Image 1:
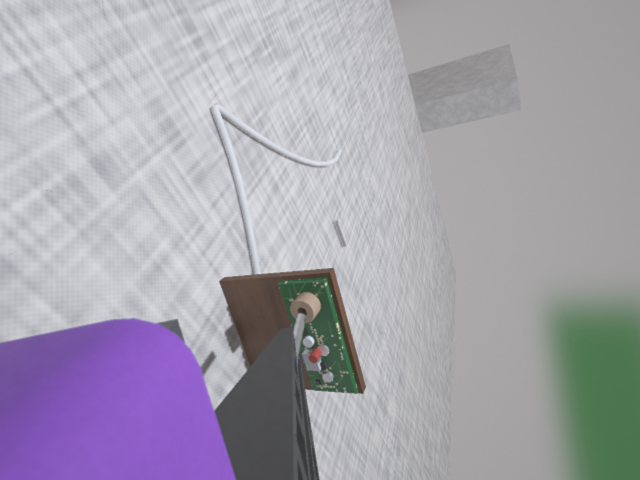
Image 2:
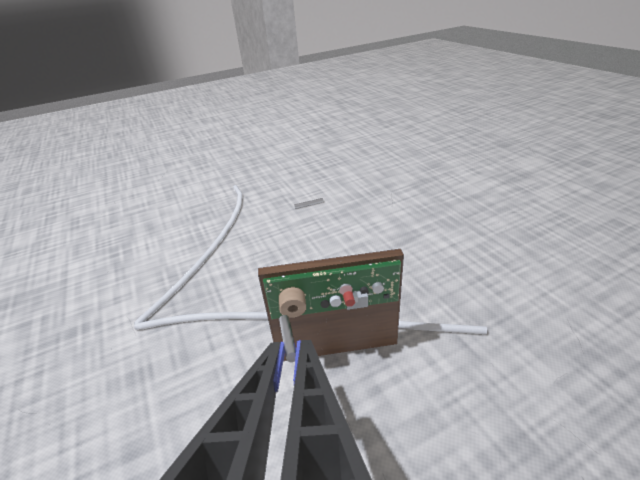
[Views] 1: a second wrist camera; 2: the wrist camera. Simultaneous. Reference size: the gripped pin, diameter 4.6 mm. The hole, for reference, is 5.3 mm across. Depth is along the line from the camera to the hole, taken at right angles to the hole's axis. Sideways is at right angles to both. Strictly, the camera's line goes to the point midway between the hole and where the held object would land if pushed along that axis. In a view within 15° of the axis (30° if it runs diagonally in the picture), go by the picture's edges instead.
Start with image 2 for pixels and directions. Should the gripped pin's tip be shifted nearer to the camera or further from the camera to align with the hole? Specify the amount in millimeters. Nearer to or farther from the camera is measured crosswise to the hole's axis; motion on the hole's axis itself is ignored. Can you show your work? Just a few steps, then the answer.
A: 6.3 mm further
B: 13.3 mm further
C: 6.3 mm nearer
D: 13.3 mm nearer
Image 2: tip at [284, 319], hole at [292, 308]
Image 1: tip at [301, 317], hole at [302, 312]
Let g be the gap along the axis, d the offset away from image 2's camera, and s the offset to the right in image 2
s ≈ -4.5 mm
In image 2 it looks 4.3 mm out along the axis: 0.73 g + 0.69 d + 0.01 s = 4.3
In image 1 it looks 1.3 mm across the axis (right is positive): -0.71 d + 0.71 s = 1.3
Solving: g = 11.9 mm, d = -6.3 mm
So: A
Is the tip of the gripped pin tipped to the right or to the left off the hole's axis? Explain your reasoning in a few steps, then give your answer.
Tip at [284, 319]
20 mm back along its center line: [289, 343]
If it were straight, that would be at [286, 354]
The difference has a component of 3.4 px to the right
At about 2.39 px/mm, that's 3.4 / 2.39 = 1.4 mm
Its rear end leans asin(1.4 / 20) = 4° that way, so its tip points to the left
So: left
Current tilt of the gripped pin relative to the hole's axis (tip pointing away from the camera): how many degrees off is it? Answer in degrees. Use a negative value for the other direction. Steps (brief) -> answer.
Tip at [284, 319]
20 mm back along its center line: [289, 343]
If it were straight, that would be at [286, 354]
The difference has a component of 8.7 px nearer to the camera
At about 1.51 px/mm, that's 8.7 / 1.51 = 5.8 mm
Its rear end leans asin(5.8 / 20) = 17° that way, so its tip points further from the camera
So: 17
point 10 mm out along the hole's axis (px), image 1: [293, 322]
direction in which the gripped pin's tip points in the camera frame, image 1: [0.09, -0.40, 0.91]
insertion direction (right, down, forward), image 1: [0.38, -0.37, 0.85]
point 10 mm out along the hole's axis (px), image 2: [294, 324]
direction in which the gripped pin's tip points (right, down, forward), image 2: [-0.19, -0.33, 0.93]
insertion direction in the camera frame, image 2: [-0.12, -0.59, 0.80]
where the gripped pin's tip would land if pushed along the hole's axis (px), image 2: [283, 300]
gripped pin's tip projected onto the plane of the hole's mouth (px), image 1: [311, 304]
